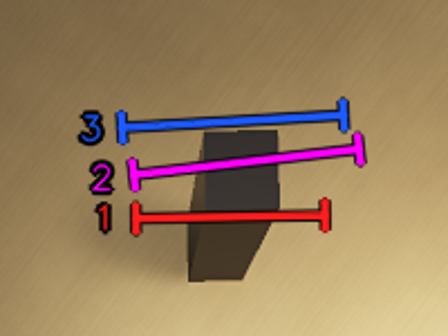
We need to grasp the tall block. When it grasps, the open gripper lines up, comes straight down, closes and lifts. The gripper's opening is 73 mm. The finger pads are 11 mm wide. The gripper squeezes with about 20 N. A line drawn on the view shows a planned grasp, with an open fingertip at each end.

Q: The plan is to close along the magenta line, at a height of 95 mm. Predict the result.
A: The fingers miss it, and close on air.
